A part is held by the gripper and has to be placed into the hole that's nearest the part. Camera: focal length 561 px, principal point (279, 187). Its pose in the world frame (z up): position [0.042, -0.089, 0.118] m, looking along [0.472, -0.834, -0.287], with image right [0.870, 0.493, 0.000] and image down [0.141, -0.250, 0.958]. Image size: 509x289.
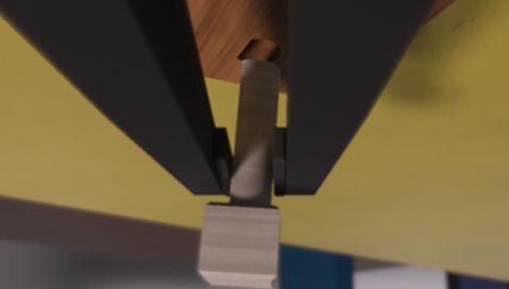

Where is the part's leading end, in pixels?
(256, 71)

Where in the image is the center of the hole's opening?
(257, 52)

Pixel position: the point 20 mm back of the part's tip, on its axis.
(249, 157)

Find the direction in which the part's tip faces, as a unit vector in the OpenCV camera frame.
[0.06, -0.96, 0.28]

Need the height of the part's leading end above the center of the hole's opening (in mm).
4.7

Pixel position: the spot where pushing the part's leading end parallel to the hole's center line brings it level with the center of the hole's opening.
(257, 52)

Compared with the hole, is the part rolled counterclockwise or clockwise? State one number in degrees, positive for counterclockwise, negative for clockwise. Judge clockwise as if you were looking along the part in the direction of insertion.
25

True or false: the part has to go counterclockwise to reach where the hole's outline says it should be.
False.

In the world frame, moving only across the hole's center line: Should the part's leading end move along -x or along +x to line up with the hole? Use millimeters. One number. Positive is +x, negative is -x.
0.0

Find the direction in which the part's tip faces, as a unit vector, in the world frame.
[0.05, 0.04, -1.00]

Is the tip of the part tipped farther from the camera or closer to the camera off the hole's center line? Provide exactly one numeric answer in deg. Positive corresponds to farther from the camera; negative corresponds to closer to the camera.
-1

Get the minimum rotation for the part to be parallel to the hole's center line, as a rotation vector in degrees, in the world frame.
[-2, 3, 0]

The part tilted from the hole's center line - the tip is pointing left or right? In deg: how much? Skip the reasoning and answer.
4° right

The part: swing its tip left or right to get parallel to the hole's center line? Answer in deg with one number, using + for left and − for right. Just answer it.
4

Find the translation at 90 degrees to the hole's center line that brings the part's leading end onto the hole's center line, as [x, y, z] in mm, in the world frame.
[0.0, 0.0, 0.0]

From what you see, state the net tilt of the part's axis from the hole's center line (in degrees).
4
